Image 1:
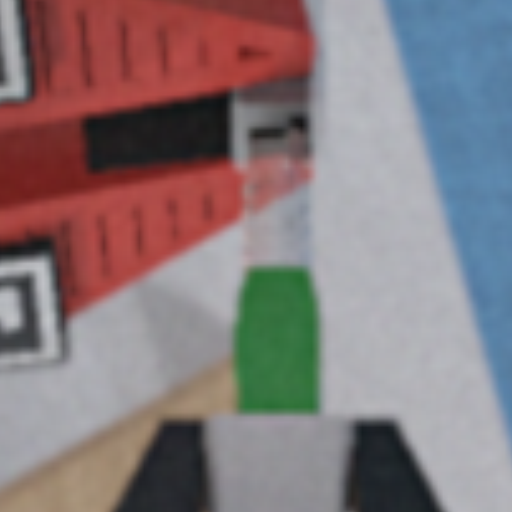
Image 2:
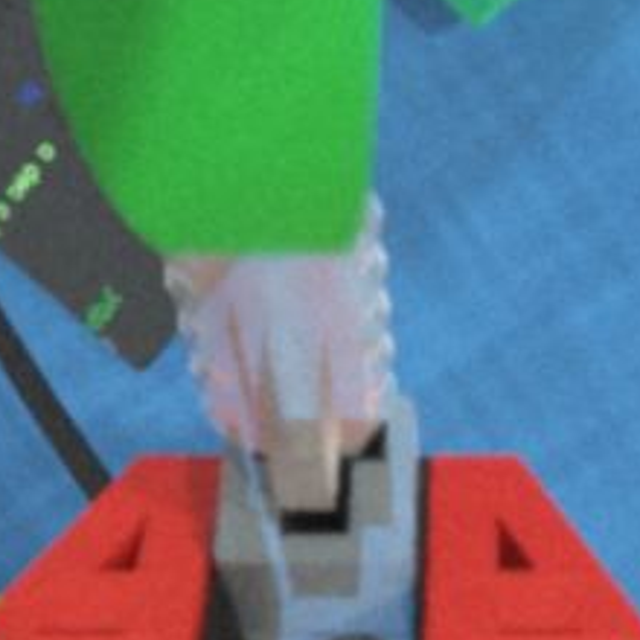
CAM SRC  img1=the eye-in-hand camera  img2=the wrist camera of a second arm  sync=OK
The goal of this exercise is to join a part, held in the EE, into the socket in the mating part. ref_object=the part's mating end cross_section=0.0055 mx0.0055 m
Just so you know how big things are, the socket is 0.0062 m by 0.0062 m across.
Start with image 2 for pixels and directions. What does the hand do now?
It's lined up and straight, so slide it straight in.
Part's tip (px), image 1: (276, 143)
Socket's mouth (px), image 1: (279, 138)
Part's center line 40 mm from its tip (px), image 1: (278, 495)
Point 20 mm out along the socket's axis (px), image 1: (279, 294)
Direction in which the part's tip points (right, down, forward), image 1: [0.00, -0.62, 0.79]
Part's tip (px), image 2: (313, 471)
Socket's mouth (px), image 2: (317, 476)
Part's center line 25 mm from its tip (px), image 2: (239, 68)
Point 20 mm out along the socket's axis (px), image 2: (266, 188)
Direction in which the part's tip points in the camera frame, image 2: [0.00, 0.56, 0.83]
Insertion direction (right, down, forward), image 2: [0.00, 0.56, 0.83]
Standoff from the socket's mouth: 0.8 mm
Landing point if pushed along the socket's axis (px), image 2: (315, 480)
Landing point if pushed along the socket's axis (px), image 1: (276, 138)
